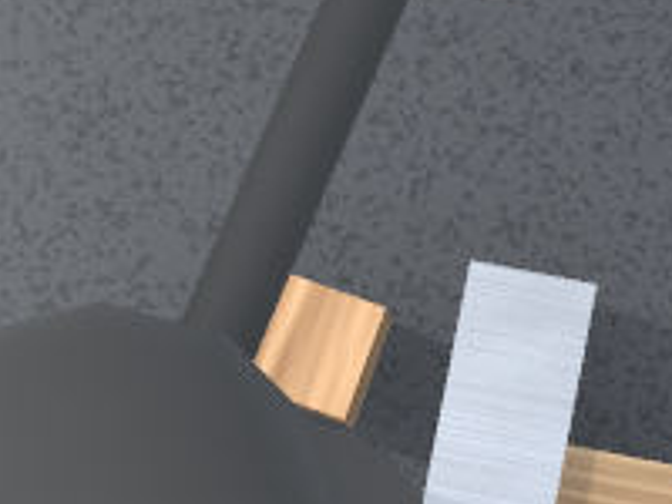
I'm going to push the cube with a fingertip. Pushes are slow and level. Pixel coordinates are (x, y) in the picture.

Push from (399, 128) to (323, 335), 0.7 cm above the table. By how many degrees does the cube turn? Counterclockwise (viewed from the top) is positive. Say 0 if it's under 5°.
0
